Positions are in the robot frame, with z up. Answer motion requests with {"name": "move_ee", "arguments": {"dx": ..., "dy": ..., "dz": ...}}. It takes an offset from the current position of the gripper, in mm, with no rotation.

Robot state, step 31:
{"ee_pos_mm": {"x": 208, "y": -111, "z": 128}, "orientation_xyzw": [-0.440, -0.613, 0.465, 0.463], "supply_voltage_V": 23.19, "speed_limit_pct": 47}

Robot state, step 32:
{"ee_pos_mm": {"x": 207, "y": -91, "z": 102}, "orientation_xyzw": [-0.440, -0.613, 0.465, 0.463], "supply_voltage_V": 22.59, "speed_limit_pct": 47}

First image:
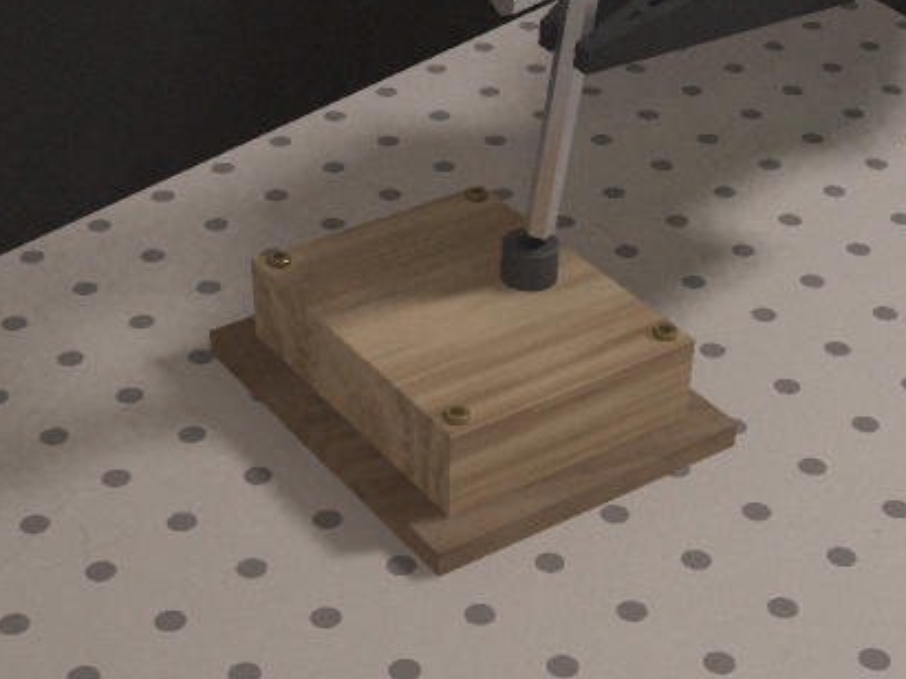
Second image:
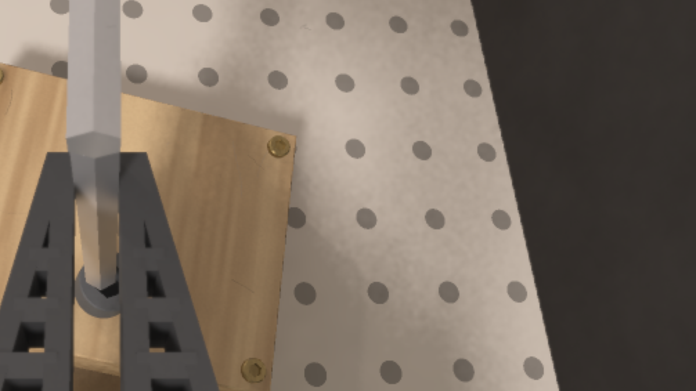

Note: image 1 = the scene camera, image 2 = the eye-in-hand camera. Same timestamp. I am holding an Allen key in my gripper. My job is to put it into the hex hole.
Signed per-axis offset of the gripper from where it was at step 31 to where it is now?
{"x": -1, "y": 20, "z": -26}

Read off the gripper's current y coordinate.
-91 mm
